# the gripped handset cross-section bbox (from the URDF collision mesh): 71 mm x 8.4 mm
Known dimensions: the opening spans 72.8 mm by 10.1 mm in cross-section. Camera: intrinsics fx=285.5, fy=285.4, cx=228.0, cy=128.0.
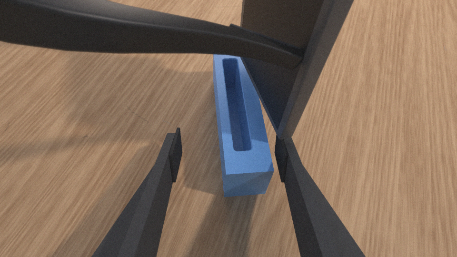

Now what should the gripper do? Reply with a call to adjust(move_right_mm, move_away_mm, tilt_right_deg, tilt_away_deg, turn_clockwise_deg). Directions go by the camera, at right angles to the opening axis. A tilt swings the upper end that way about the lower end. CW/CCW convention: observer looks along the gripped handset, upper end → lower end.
adjust(-15.3, -4.6, 0, 2, 12)

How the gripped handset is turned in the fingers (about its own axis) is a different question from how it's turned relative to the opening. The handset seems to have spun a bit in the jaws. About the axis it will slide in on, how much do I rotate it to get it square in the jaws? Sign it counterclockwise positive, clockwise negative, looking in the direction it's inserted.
-12.2°

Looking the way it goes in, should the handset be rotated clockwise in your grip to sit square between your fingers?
Yes

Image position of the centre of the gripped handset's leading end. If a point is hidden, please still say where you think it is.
(262, 91)

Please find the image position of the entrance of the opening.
(235, 99)

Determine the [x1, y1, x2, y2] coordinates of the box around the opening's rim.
[222, 58, 252, 151]

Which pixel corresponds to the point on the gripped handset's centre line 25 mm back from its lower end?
(268, 60)

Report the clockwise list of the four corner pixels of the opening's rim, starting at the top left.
(222, 58), (237, 58), (252, 149), (233, 151)

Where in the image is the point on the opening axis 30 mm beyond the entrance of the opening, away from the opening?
(239, 63)

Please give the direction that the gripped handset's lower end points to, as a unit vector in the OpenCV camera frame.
[-0.04, 0.54, 0.84]

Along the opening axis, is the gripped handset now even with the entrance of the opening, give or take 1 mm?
No

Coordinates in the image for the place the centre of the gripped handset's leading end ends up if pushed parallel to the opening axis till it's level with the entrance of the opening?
(260, 97)
